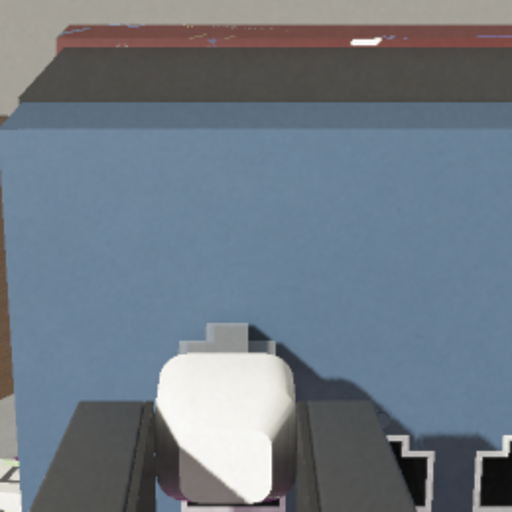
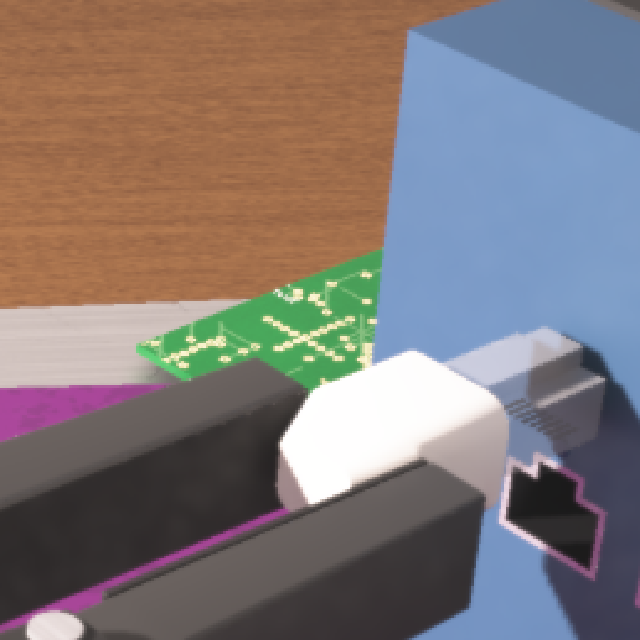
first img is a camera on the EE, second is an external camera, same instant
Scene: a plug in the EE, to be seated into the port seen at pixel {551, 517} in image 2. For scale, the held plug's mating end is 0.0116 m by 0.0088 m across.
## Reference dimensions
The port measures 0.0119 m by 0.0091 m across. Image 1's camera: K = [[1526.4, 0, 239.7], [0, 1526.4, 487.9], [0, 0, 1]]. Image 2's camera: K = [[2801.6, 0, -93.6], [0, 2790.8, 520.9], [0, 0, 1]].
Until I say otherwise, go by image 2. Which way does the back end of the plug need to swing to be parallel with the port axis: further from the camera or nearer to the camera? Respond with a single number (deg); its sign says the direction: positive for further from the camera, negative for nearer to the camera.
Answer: 0

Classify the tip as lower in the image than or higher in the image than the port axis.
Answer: Higher

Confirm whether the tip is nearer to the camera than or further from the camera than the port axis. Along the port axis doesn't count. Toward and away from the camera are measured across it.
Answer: Nearer
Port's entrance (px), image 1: [233, 482]
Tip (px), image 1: [227, 365]
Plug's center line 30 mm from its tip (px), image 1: [225, 455]
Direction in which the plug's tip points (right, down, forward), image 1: [0.00, -0.39, 0.92]
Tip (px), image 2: [558, 384]
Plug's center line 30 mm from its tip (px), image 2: [338, 476]
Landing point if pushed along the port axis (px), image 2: [567, 380]
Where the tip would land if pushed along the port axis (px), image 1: [227, 362]
